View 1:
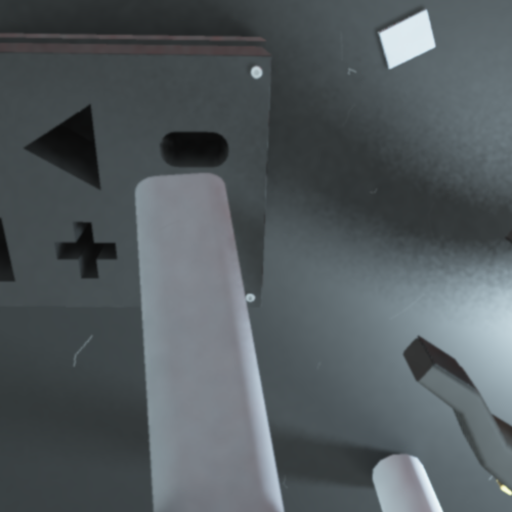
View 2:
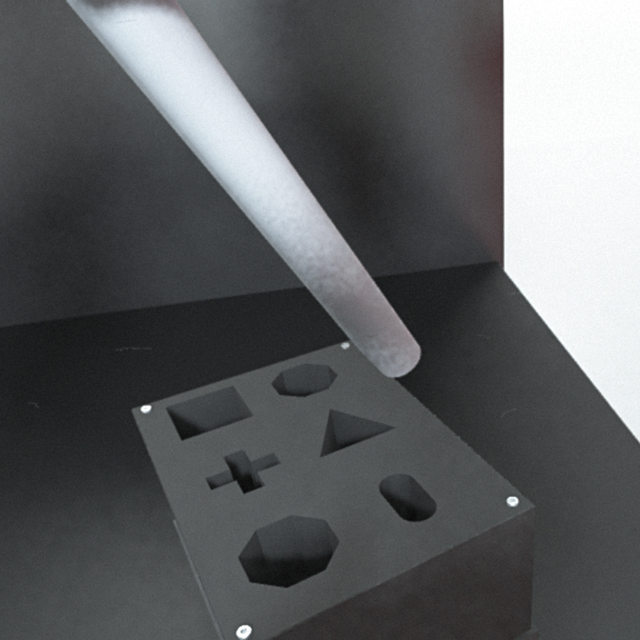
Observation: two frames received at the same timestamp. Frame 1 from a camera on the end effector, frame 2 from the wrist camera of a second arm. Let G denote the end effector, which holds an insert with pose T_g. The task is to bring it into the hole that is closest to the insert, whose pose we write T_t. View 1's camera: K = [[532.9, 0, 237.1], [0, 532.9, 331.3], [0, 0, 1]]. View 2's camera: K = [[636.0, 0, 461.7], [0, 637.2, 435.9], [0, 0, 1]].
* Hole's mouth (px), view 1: x=194, y=149
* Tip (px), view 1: x=180, y=191
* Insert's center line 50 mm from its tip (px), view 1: x=197, y=333
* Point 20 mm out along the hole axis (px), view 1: x=191, y=161
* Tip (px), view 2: x=387, y=346
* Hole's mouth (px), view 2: x=407, y=496
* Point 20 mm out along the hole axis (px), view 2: x=401, y=451
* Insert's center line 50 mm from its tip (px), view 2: x=288, y=218
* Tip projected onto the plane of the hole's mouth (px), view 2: x=406, y=495
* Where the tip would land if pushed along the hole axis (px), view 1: x=191, y=149
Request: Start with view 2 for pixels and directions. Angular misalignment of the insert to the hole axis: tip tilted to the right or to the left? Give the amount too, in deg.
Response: Right, 22 degrees
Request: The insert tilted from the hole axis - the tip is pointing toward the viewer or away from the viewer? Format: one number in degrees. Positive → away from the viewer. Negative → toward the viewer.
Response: 20
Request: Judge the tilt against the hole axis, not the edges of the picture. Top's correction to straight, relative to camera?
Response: 20° away from the camera.
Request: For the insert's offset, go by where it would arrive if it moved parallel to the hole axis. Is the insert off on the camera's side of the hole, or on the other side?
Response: the other side
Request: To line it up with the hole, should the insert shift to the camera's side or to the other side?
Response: the camera's side
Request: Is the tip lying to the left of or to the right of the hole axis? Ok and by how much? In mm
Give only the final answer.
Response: Left, 0.3 mm
